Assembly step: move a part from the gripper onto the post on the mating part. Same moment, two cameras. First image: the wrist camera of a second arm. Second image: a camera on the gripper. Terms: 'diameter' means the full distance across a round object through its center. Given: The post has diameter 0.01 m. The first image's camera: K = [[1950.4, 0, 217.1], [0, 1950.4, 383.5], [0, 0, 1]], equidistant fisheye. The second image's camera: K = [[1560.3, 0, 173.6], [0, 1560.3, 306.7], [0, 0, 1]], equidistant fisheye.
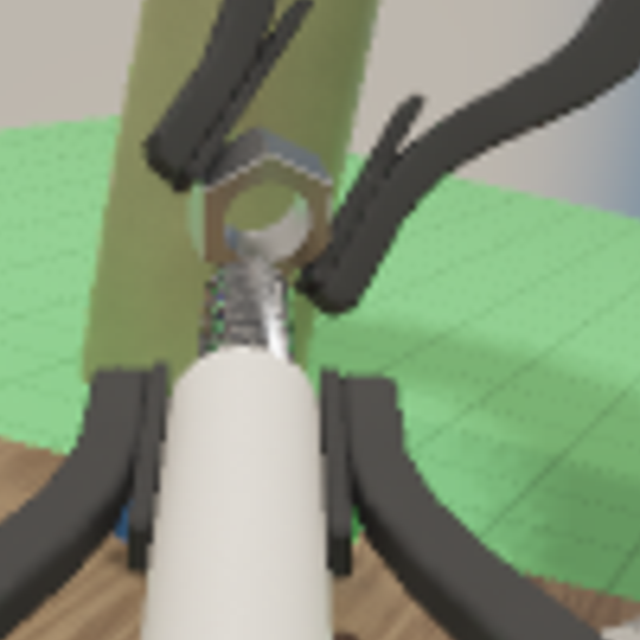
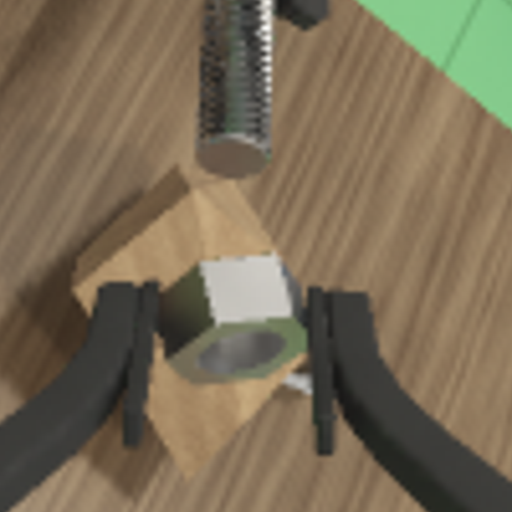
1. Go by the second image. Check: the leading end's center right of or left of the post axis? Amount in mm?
0.2 mm left
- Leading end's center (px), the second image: (226, 289)
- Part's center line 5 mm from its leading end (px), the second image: (235, 326)
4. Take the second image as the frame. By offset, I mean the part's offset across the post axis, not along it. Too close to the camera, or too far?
Too close.
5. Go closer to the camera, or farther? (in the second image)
Farther.
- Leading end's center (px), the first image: (267, 223)
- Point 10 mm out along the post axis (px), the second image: (230, 226)
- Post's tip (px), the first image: (247, 298)
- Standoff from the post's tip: 20.7 mm
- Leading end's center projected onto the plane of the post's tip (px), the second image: (231, 146)
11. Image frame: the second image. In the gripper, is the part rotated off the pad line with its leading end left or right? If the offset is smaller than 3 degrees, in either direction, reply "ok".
Left
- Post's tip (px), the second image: (232, 159)
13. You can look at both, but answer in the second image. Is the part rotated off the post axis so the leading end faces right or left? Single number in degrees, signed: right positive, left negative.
-14
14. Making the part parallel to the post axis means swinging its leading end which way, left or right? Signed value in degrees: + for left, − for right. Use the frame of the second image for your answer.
-14
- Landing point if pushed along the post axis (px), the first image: (266, 280)
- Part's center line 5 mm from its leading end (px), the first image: (259, 205)
